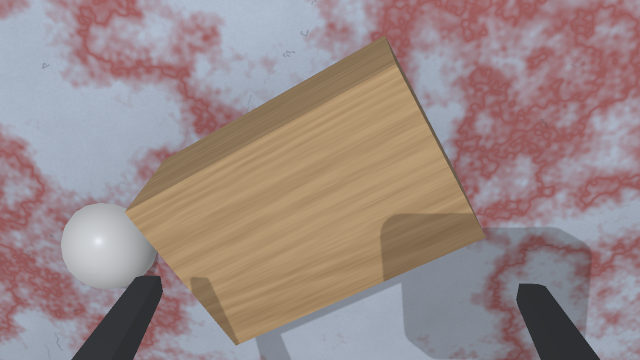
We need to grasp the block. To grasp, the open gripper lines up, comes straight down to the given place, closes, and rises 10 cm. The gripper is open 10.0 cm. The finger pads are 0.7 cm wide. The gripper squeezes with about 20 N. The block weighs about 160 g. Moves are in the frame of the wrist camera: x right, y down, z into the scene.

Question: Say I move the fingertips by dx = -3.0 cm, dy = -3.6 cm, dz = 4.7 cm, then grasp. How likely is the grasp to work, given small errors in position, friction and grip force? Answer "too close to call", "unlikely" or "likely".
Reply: unlikely

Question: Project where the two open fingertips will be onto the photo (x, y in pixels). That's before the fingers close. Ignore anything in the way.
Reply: (121, 163) and (388, 167)

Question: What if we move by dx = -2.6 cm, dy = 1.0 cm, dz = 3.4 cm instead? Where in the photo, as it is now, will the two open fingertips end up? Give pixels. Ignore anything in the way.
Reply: (117, 292) and (404, 299)

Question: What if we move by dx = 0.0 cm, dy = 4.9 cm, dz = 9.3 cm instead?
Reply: (223, 348) and (439, 354)
